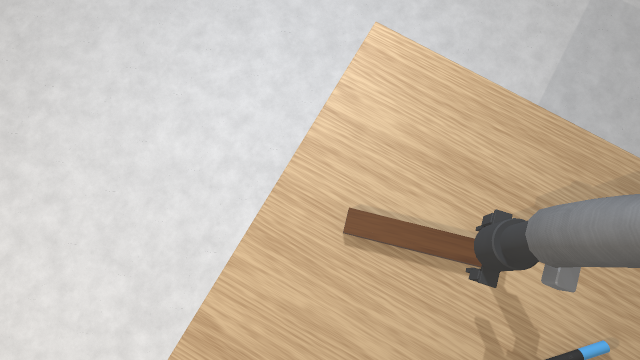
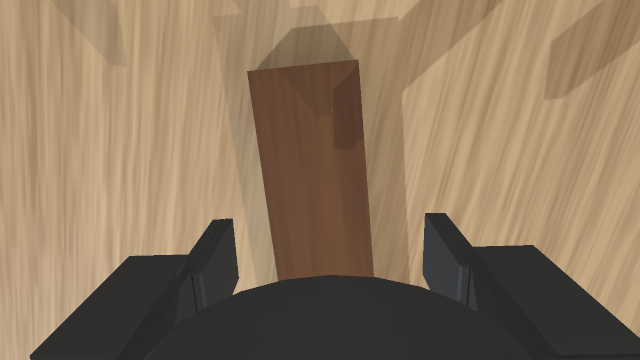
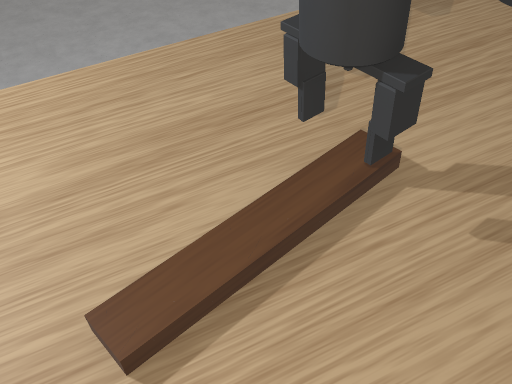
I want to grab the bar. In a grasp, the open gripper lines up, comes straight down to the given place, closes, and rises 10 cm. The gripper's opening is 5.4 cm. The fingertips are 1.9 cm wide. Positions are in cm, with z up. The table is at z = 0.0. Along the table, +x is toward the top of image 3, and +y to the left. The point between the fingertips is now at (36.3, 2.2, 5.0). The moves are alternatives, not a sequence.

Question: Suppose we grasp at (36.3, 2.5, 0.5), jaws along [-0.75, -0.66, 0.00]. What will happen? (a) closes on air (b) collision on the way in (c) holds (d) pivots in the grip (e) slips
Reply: c

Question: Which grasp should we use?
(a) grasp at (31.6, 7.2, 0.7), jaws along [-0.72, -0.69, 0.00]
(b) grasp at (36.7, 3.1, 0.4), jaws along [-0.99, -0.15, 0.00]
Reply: (a)

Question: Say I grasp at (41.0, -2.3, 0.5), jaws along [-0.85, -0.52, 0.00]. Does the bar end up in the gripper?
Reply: No

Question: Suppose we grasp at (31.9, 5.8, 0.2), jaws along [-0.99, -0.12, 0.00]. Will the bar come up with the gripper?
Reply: No.

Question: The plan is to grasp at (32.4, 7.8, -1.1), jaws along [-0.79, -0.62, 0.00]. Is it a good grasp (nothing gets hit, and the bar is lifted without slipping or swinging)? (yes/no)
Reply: no

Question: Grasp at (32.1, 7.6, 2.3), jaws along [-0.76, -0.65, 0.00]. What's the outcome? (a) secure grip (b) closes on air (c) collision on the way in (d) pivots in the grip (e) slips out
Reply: b

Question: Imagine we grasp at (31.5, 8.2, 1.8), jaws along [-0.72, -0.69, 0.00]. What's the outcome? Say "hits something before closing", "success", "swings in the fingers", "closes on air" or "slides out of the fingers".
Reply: closes on air

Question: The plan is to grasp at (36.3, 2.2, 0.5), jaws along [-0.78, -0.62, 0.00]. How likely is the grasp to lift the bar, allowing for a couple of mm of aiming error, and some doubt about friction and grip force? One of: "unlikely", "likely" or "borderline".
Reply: likely
